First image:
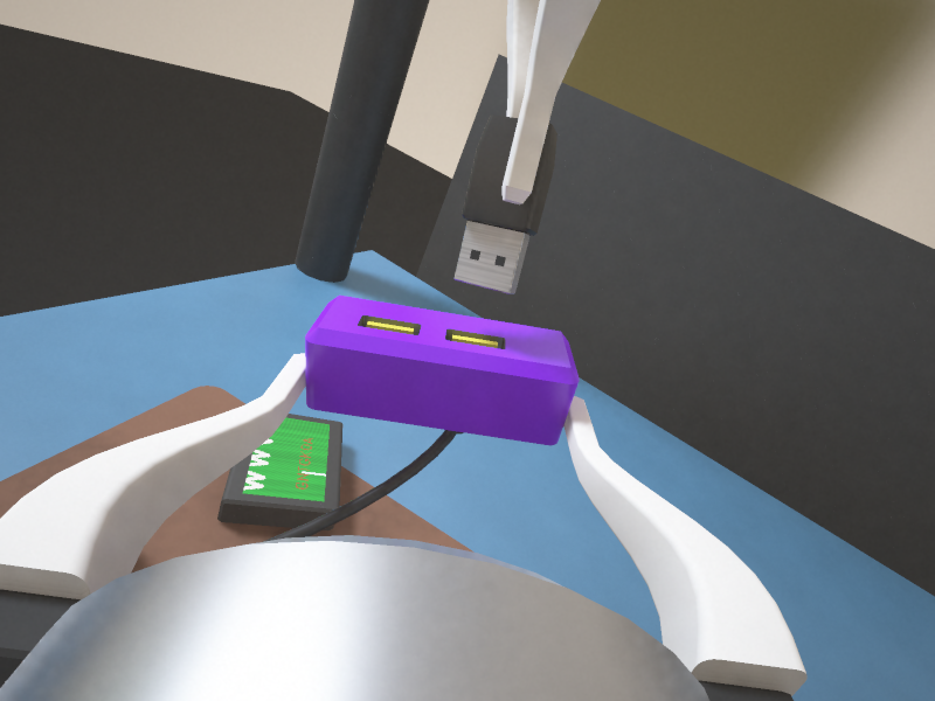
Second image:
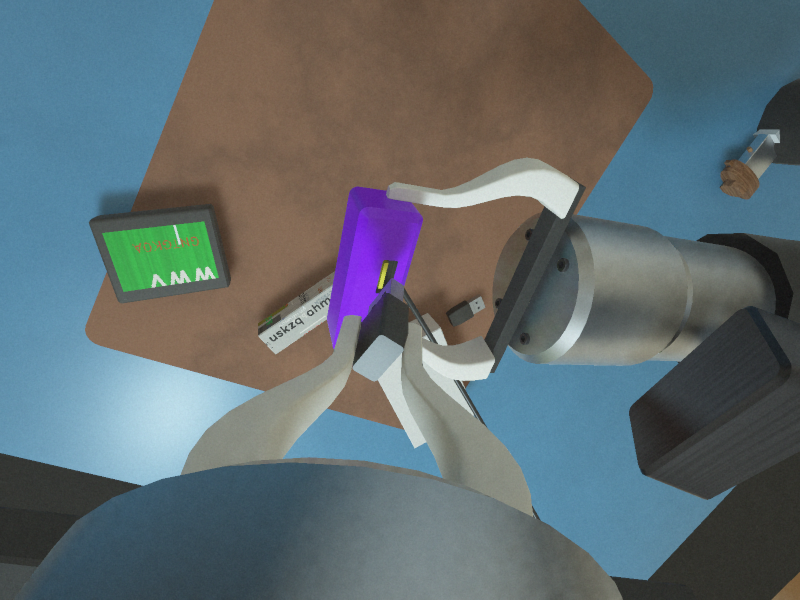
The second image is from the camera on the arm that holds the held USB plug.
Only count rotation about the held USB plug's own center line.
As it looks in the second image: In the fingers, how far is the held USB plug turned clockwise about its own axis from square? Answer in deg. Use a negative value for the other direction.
28
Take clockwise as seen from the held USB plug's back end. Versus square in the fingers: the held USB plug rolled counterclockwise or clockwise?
clockwise
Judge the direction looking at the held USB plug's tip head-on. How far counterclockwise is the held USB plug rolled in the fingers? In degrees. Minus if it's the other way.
28
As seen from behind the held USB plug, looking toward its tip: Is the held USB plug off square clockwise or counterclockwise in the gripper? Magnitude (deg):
clockwise, 28 degrees
